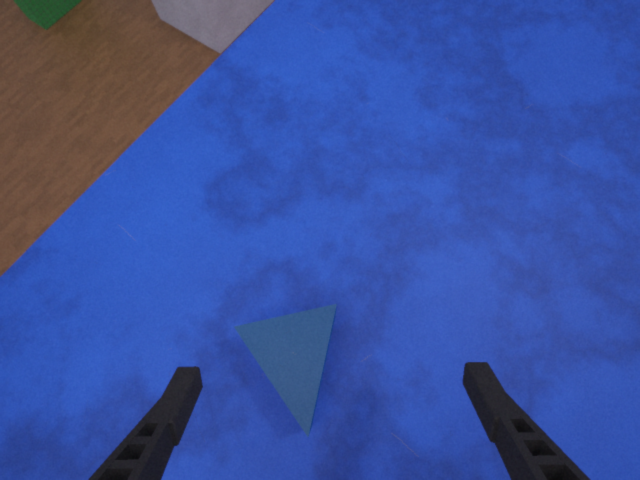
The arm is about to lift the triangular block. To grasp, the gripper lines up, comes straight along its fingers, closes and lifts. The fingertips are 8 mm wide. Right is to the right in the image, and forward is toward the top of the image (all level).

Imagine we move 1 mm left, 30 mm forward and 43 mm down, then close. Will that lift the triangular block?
Yes
